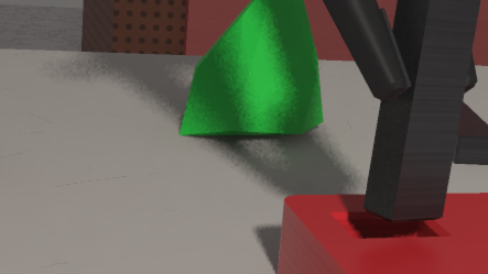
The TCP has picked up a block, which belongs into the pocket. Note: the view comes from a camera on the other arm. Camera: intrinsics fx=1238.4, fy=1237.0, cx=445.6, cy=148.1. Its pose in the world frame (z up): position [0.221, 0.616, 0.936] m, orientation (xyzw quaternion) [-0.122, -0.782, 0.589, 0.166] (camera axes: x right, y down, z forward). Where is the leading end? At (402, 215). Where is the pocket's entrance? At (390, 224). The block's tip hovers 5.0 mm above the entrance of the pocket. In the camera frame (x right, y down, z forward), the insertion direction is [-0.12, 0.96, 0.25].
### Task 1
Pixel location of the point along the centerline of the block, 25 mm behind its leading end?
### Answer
(418, 124)
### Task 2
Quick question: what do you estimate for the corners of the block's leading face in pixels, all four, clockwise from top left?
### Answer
(367, 212), (412, 209), (436, 219), (392, 222)
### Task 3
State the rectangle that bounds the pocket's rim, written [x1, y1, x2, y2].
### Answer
[337, 212, 444, 236]
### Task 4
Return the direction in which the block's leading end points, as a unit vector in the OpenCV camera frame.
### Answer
[-0.17, 0.97, 0.18]
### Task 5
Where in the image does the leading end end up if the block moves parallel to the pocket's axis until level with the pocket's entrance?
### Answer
(400, 233)
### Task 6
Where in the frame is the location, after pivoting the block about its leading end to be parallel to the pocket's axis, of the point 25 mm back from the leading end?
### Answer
(412, 124)
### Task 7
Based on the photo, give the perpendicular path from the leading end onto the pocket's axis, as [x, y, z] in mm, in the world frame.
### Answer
[0.0, -7.8, 0.0]
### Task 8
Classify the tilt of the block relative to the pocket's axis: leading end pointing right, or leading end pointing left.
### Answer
left
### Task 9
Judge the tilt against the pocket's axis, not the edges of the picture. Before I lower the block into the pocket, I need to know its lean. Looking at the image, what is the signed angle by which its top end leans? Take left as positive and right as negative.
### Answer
-3°
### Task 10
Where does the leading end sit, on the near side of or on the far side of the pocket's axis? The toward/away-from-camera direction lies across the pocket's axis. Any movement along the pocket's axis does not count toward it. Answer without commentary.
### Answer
near side
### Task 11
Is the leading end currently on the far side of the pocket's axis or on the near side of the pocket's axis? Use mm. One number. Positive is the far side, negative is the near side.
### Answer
-7
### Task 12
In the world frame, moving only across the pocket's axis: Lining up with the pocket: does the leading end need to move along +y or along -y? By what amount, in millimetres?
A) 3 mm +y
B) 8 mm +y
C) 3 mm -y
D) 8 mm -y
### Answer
D
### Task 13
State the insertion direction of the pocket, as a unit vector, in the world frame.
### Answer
[0.00, 0.00, -1.00]
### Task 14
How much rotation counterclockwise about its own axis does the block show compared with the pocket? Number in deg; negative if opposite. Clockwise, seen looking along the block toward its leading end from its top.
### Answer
21
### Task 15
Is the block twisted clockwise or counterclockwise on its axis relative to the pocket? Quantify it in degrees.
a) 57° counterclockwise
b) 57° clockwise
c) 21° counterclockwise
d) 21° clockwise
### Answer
c
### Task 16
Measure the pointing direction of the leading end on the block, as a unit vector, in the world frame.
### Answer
[0.08, 0.04, -1.00]
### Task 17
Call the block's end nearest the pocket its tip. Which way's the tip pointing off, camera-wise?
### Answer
Toward the camera.
